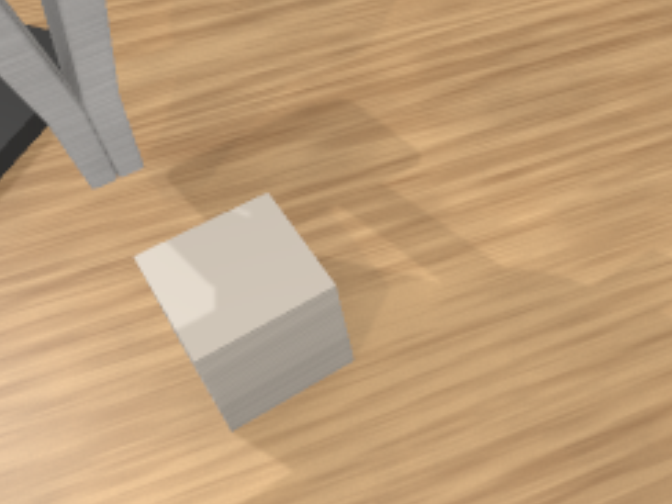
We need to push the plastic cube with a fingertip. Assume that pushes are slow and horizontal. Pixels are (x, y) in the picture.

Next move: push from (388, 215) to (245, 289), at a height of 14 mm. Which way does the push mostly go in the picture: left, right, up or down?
left

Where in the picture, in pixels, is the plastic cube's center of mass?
(249, 311)

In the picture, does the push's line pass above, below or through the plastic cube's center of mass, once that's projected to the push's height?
Above it

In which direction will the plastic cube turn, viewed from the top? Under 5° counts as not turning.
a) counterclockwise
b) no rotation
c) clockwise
a
